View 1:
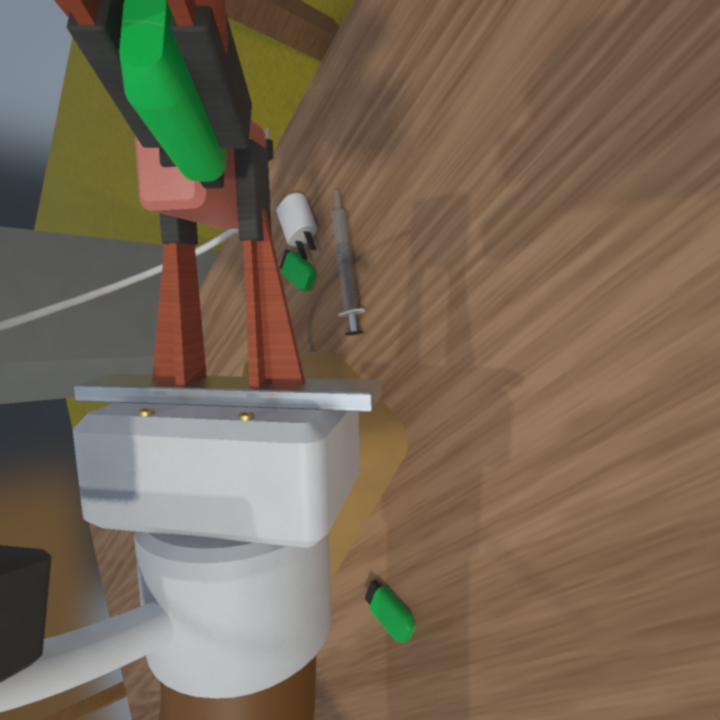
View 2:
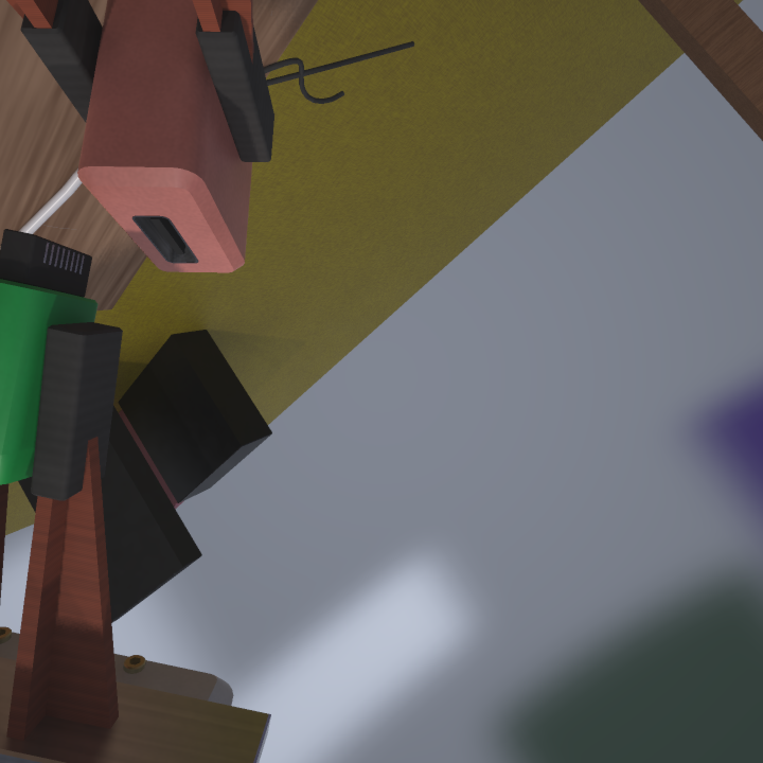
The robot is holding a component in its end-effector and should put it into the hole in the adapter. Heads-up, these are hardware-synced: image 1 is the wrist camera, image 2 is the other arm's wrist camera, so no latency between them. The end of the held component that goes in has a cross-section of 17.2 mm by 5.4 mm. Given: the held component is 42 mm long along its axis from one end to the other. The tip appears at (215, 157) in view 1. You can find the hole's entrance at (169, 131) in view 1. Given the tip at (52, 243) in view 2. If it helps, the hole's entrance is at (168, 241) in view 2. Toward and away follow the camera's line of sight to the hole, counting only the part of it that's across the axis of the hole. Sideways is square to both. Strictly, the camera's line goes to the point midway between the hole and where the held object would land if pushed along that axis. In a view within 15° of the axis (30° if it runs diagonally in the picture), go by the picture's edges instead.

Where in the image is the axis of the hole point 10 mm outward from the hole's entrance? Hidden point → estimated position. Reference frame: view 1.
(146, 119)

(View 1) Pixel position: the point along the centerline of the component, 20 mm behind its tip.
(187, 108)

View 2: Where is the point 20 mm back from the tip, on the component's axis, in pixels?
(31, 353)

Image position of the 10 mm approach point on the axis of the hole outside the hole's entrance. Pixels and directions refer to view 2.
(162, 288)

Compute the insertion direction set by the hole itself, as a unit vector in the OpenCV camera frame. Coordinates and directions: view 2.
[0.01, -0.97, 0.25]

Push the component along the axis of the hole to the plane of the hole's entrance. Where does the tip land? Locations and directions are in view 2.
(57, 214)

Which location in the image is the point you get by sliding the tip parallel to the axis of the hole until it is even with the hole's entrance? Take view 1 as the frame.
(225, 163)

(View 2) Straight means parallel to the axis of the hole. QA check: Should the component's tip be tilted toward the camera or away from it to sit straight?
The tip should be tilted 19° away from the camera.

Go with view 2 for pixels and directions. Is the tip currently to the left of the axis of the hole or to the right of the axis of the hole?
left

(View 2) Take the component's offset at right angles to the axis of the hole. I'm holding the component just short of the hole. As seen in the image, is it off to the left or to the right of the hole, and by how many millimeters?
To the left, 18.8 mm

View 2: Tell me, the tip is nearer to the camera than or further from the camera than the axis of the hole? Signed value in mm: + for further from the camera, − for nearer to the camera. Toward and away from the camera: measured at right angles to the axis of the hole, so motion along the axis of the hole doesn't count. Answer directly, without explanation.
-0.4

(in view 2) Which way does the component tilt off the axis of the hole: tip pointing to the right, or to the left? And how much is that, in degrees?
2° right

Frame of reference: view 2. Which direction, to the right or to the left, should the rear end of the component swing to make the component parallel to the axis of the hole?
right
